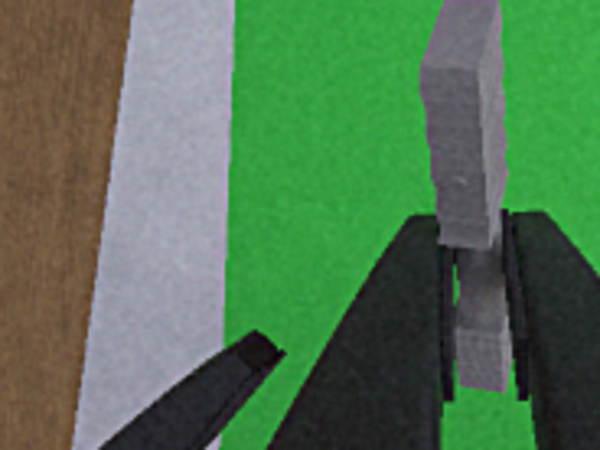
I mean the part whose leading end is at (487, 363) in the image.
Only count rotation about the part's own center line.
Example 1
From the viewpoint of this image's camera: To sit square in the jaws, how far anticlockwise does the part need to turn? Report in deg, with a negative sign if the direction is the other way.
12.4
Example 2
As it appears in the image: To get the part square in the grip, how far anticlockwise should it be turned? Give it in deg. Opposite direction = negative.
12.4
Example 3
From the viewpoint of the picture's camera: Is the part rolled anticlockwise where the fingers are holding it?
no
